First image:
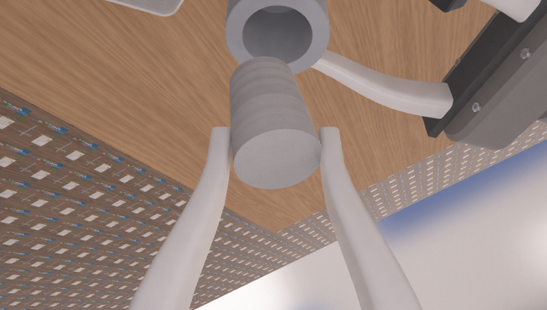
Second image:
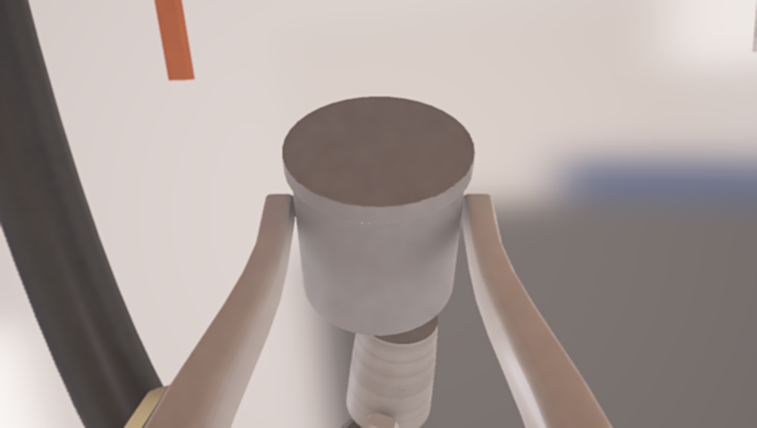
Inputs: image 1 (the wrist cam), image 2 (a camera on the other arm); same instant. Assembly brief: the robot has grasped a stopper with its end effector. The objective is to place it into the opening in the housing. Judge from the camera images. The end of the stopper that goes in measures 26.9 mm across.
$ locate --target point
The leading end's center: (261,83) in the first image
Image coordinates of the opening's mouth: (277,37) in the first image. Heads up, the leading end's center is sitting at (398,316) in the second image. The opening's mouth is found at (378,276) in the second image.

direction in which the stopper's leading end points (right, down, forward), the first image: [-0.16, -0.74, 0.65]
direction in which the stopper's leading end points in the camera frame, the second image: [0.07, -0.84, -0.54]

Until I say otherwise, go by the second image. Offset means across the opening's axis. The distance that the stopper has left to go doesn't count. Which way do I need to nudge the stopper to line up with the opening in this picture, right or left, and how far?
Left, 6.2 mm

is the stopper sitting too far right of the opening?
yes

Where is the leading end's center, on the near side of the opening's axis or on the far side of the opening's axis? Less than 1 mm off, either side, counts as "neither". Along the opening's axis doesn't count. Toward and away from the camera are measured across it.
far side

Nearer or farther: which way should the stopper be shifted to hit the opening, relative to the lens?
Nearer
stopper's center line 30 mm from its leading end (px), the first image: (274,141)

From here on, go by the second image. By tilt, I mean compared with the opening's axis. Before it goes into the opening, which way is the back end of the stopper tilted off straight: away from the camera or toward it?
The back end is tilted 8° toward the camera.

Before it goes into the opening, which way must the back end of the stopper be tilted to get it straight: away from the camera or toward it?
The back end must be tilted 8° away from the camera.
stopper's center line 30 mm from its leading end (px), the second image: (390,384)

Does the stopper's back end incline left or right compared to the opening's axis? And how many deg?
left, 4 degrees
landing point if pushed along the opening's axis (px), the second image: (400,266)
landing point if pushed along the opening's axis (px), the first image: (262,46)
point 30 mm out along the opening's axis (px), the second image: (378,343)

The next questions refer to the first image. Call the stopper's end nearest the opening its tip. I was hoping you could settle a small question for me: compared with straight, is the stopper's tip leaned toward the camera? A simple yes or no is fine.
No
